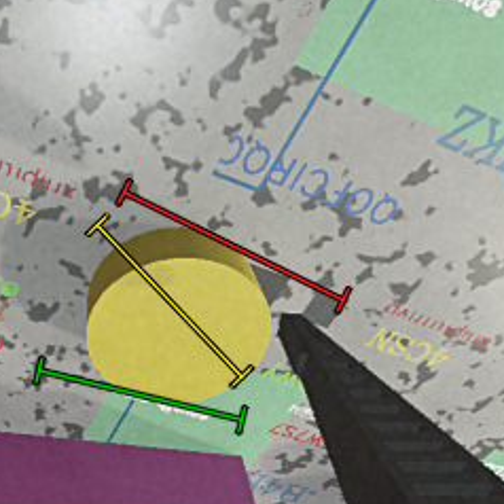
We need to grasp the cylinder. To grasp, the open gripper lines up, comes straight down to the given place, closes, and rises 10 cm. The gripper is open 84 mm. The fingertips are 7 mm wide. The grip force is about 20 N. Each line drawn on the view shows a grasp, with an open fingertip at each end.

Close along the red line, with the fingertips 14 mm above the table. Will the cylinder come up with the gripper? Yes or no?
No
